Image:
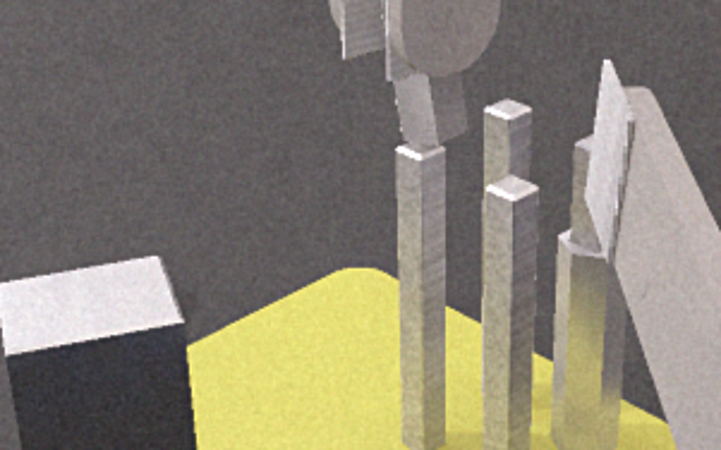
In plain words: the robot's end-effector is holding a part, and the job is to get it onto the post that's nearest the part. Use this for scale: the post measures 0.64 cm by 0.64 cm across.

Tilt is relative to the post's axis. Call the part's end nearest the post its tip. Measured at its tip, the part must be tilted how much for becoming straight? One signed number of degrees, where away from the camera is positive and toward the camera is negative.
-8°
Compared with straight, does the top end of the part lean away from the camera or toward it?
toward
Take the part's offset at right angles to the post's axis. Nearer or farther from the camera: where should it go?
nearer
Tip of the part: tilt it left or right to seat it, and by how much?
Left by 7°
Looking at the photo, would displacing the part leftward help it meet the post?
Yes
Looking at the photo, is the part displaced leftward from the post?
No
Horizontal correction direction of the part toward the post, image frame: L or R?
L
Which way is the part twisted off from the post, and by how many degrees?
Clockwise, 9°
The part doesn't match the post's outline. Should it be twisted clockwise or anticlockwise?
anticlockwise
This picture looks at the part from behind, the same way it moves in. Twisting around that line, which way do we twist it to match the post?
Counterclockwise.
